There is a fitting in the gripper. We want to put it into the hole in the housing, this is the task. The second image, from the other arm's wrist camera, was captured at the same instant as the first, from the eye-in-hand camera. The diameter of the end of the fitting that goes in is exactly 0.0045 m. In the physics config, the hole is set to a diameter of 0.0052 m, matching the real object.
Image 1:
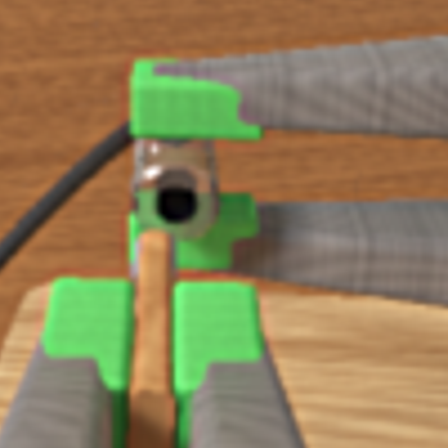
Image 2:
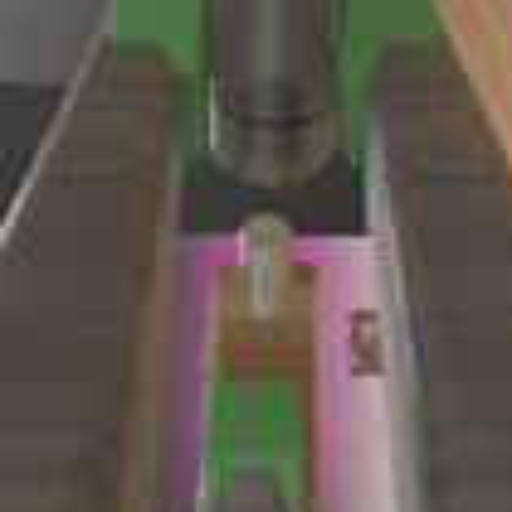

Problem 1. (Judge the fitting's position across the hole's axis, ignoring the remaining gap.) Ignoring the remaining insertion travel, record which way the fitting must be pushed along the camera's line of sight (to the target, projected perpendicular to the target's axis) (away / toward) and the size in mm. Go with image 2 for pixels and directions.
Toward, 2.2 mm

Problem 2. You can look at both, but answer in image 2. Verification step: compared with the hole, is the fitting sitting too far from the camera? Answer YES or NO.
YES

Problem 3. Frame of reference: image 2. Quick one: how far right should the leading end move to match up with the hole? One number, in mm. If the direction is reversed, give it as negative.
0.6

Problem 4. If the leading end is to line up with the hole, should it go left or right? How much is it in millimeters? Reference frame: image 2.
0.6 mm right

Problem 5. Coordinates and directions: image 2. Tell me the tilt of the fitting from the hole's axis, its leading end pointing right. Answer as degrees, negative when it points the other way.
0.1

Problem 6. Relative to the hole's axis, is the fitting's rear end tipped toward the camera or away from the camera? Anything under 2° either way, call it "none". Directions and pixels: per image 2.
none
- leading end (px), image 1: (155, 247)
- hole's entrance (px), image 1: (176, 205)
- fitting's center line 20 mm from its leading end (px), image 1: (152, 357)
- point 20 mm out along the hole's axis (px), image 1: (177, 296)
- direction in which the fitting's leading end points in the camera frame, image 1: [0.03, -0.38, 0.92]
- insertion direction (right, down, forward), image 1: [0.03, -0.39, 0.92]
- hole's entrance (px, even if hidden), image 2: (273, 145)
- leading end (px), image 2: (266, 231)
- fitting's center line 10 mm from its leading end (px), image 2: (266, 315)
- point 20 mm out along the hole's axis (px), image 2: (273, 323)
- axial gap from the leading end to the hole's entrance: 11.3 mm
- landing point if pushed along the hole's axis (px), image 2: (266, 128)
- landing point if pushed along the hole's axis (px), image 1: (156, 200)

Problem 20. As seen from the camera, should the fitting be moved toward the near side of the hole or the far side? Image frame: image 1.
far
